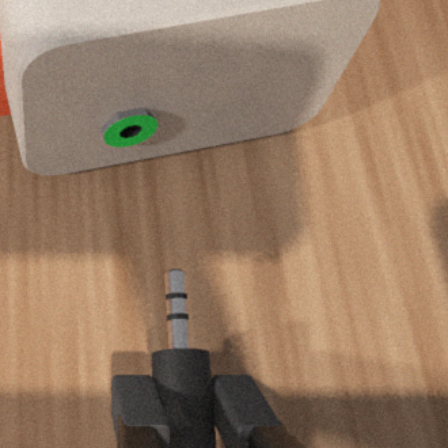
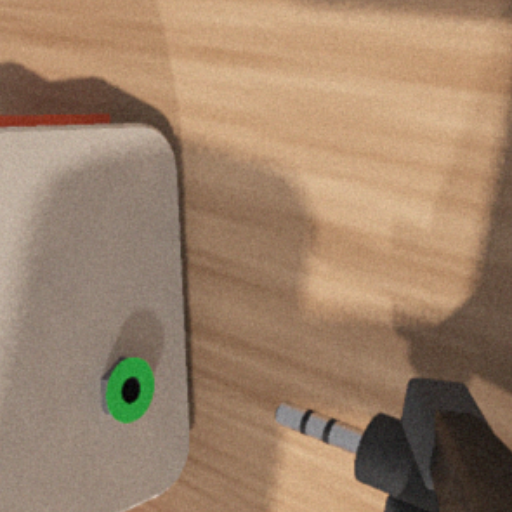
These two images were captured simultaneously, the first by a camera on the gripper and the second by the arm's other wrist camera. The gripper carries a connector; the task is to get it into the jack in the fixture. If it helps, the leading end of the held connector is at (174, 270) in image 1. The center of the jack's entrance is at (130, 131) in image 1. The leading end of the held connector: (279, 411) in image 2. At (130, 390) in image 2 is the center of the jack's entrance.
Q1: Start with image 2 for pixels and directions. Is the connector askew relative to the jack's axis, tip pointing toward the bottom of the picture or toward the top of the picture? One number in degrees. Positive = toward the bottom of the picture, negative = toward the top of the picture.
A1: -9

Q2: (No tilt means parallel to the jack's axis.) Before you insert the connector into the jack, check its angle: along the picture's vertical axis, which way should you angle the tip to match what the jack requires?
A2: Down

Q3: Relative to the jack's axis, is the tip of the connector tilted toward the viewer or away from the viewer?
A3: toward

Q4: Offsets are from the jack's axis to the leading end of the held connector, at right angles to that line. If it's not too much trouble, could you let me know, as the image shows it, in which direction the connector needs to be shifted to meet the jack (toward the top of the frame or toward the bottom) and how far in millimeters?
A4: Toward the bottom of the frame, 1 mm

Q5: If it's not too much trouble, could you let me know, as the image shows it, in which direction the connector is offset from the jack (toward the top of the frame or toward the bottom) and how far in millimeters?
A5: Toward the top of the frame, 1 mm

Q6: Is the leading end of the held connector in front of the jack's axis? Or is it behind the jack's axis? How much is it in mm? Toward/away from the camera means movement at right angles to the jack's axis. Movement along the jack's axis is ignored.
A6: 2 mm behind

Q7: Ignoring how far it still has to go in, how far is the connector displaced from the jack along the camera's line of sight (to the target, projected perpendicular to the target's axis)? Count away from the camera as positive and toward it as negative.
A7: +2 mm
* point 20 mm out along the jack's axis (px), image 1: (160, 228)
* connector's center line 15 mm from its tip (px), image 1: (180, 359)
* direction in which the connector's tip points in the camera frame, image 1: [0.00, -0.94, 0.33]
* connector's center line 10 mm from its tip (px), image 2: (343, 436)
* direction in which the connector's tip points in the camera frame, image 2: [-0.82, -0.24, 0.51]
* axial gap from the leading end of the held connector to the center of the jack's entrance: 27 mm
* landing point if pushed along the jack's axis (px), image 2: (140, 382)
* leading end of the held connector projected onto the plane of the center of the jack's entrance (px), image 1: (133, 136)

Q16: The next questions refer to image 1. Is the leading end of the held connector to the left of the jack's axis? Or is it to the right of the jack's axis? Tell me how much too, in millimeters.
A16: 0 mm

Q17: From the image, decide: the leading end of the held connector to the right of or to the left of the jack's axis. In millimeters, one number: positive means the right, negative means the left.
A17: 0
